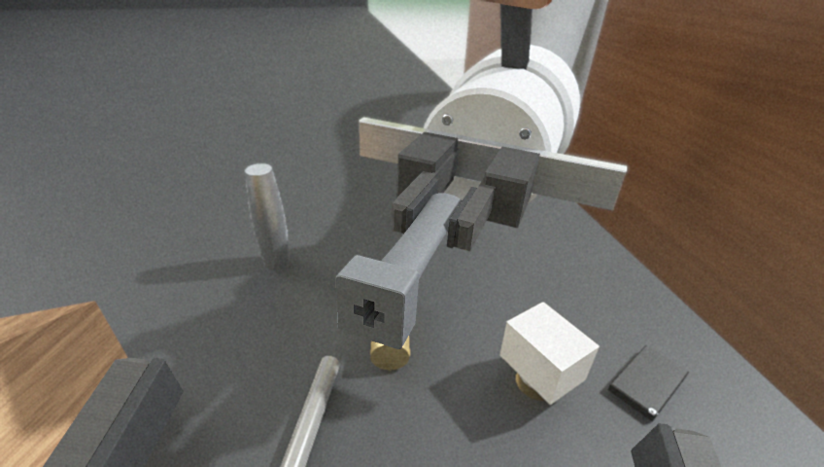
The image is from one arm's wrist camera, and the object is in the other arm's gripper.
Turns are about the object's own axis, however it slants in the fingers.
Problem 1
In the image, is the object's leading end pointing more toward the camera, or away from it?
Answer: Toward
